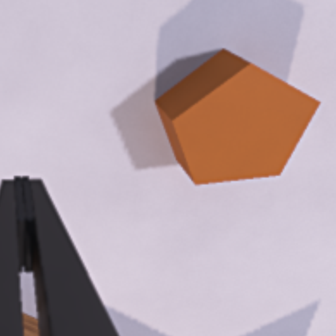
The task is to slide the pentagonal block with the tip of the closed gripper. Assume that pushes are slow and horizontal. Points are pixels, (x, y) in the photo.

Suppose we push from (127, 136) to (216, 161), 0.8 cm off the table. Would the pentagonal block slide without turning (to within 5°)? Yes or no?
No
